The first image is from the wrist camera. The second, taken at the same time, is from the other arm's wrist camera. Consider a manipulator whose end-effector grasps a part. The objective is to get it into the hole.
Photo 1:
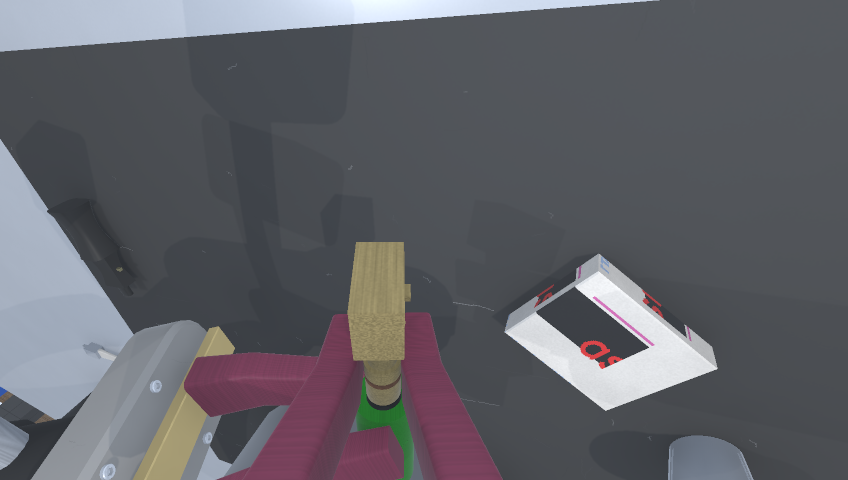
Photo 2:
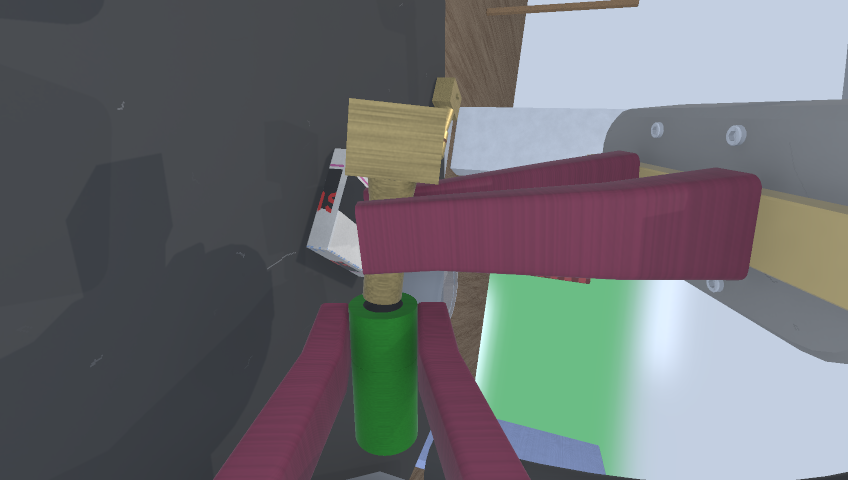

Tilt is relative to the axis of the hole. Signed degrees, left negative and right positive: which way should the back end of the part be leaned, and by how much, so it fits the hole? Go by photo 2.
-6°
